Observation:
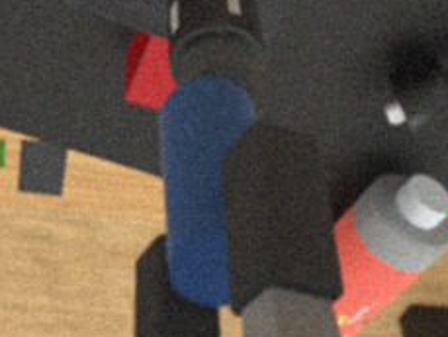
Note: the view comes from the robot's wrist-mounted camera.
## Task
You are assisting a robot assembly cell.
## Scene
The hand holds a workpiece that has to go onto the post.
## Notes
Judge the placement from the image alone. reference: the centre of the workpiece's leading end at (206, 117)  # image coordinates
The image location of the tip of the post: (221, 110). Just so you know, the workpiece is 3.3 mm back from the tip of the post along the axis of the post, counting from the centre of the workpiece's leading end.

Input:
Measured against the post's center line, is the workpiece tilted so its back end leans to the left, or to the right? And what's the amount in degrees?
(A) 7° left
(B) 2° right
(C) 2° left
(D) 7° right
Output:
B
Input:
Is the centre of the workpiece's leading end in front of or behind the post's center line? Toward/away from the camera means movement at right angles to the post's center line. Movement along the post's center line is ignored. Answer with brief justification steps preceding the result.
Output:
Leading end at (206, 117), post at (221, 110)
Gap along the axis ≈ 3.3 mm
Pushed straight on, it lands at (205, 104)
Its miss has a component of 8.1 px toward the viewer
Scale that way ≈ 4.1 px/mm
Offset = 8.1 / 4.1 = 2.0 mm
Answer: In front
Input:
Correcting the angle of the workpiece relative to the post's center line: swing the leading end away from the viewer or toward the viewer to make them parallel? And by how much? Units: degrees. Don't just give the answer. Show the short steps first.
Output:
If it were straight, the workpiece would be seen about 43° from end-on
It's seen about 34° from end-on
Its back end leans 43 - 34 = 9° toward the viewer, so its leading end points away from the viewer
Answer: Toward, 9°
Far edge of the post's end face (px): (222, 119)
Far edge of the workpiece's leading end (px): (210, 154)
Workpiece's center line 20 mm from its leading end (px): (217, 188)
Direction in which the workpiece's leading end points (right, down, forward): [-0.09, -0.63, 0.77]
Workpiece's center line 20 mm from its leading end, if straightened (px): (213, 203)
